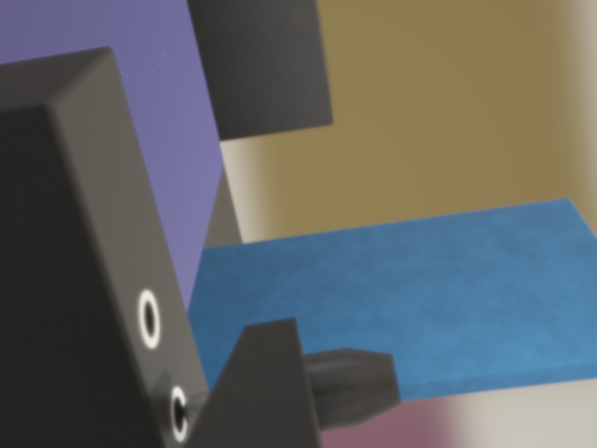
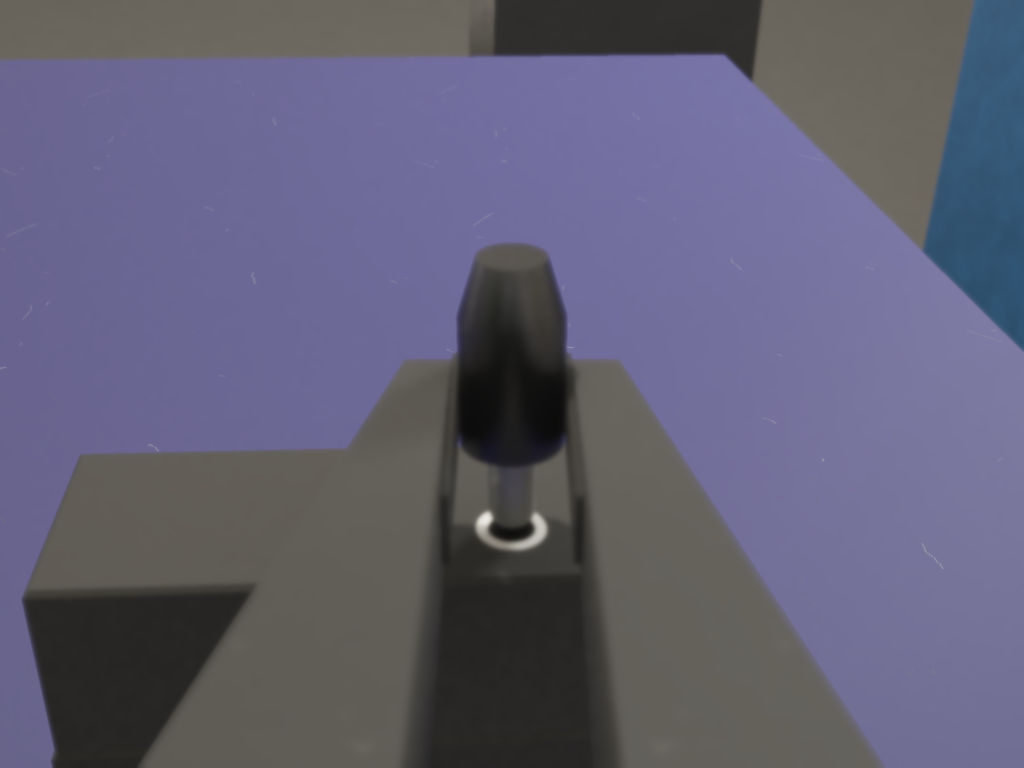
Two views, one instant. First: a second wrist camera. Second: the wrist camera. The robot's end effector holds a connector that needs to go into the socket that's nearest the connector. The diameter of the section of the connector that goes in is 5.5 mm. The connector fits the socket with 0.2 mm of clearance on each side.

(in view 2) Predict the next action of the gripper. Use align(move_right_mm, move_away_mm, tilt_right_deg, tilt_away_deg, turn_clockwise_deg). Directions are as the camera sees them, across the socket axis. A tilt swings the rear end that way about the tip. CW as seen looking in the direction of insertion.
align(0.0, -0.2, 2, -2, 0)
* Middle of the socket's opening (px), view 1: [178, 414]
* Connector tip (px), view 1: [186, 412]
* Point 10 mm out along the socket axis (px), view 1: [240, 407]
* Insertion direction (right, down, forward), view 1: [-0.99, 0.14, 0.09]
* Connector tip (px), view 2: [511, 518]
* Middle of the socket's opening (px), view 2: [511, 528]
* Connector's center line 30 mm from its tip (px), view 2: [511, 289]
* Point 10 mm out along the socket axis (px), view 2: [513, 458]
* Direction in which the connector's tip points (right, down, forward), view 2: [0.00, 0.88, 0.47]
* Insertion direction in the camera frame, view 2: [-0.03, 0.87, 0.50]
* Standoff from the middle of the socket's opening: 1.3 mm
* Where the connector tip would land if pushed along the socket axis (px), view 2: [511, 527]
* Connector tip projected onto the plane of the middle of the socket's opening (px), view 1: [179, 413]
